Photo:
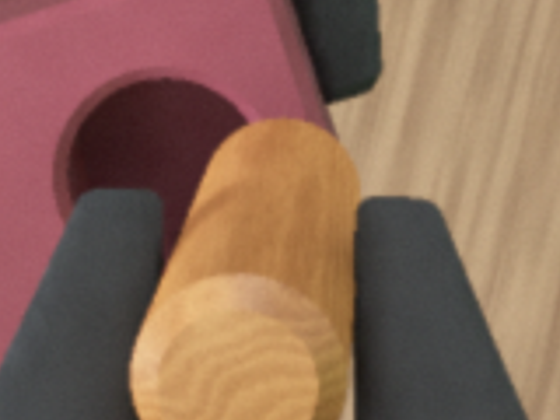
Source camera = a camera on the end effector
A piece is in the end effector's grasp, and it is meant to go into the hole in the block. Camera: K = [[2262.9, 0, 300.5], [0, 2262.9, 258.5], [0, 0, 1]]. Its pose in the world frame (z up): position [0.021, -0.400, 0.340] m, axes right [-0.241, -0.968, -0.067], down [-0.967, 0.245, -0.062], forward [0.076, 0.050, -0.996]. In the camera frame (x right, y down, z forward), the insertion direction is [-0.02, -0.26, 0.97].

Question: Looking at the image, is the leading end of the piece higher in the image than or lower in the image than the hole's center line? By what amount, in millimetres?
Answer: 0.4 mm lower

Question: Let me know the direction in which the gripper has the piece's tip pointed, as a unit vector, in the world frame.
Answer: [0.29, -0.05, -0.95]

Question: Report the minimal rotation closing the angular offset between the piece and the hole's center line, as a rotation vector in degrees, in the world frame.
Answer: [3, -2, 1]

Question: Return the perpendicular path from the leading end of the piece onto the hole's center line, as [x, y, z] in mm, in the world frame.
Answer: [2.6, 8.9, 0.9]

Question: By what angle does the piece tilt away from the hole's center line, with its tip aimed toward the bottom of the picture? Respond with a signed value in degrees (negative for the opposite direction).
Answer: 1

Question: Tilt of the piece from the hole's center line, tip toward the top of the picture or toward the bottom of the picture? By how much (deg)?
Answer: 1 deg down

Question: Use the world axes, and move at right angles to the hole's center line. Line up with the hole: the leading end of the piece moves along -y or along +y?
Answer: +y

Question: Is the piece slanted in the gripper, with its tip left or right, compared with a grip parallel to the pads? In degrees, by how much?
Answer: 3 deg right

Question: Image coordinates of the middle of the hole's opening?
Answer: (165, 178)

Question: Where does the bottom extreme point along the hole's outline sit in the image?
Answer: (167, 274)

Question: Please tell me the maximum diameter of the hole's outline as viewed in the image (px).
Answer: 200

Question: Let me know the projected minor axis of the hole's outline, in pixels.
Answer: 193

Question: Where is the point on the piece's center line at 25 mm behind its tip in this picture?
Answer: (265, 268)

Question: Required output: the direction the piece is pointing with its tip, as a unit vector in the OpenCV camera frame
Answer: [0.04, -0.24, 0.97]

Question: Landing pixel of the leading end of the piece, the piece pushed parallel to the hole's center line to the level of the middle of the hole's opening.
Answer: (283, 183)

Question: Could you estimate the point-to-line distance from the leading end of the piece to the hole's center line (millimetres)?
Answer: 9.4
